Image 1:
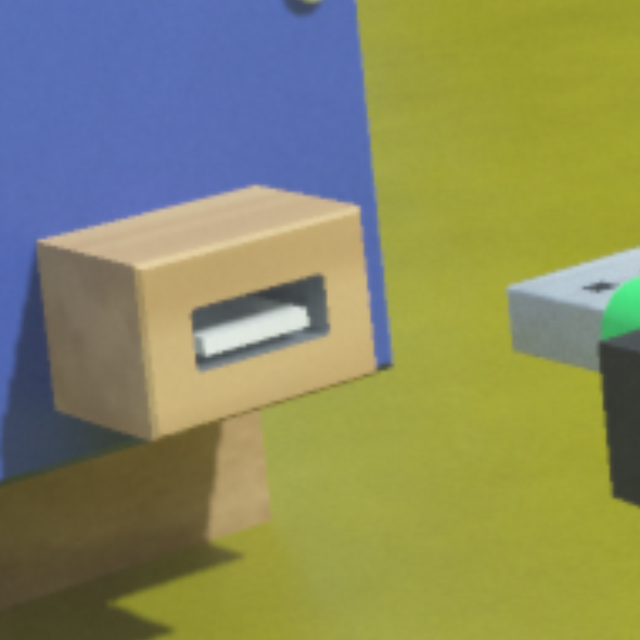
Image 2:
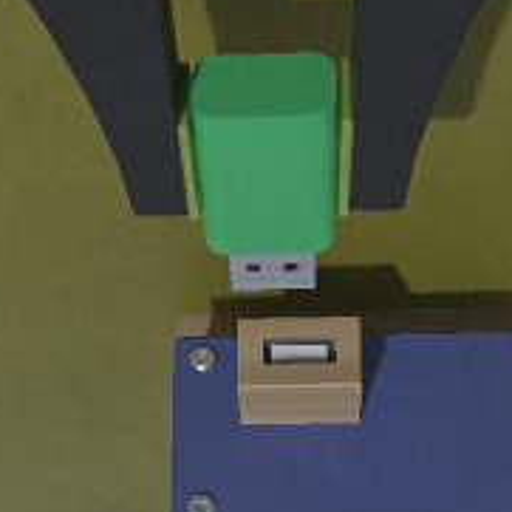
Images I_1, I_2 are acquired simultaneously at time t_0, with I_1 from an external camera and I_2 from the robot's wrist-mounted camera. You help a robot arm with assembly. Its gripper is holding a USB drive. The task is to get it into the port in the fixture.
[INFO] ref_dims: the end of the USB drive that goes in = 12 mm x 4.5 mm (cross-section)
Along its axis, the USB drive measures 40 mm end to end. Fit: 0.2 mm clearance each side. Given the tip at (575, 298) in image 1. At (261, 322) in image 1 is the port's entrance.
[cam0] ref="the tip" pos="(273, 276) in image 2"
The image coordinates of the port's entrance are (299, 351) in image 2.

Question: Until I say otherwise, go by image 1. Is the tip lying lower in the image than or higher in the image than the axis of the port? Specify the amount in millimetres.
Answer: 6.8 mm higher
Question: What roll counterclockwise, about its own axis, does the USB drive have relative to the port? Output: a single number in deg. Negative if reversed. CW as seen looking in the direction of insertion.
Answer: 0
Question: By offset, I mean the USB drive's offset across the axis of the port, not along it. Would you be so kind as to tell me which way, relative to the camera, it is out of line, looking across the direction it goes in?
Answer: Away from the camera
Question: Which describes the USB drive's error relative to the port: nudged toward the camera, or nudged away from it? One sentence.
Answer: It's nudged away from the camera.
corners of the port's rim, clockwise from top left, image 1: (189, 309), (323, 272), (330, 334), (197, 373)
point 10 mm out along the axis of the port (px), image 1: (340, 342)
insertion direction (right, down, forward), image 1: [-0.57, -0.04, 0.82]
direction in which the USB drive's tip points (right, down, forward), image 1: [-0.58, -0.05, 0.81]
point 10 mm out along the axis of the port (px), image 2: (298, 320)
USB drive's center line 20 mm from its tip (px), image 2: (269, 190)
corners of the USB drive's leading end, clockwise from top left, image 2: (232, 264), (314, 261), (315, 288), (232, 291)
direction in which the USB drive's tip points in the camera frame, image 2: [0.05, 0.32, 0.95]
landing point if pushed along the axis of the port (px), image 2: (277, 382)
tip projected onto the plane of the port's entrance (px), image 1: (292, 236)
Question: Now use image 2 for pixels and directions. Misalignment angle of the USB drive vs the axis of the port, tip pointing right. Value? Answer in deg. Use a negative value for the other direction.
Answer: 0
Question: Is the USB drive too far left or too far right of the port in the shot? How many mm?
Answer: Left, 3.7 mm
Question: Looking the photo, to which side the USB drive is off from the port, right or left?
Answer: Left
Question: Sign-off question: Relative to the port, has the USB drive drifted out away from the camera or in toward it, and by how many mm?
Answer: In toward the camera, 5.8 mm
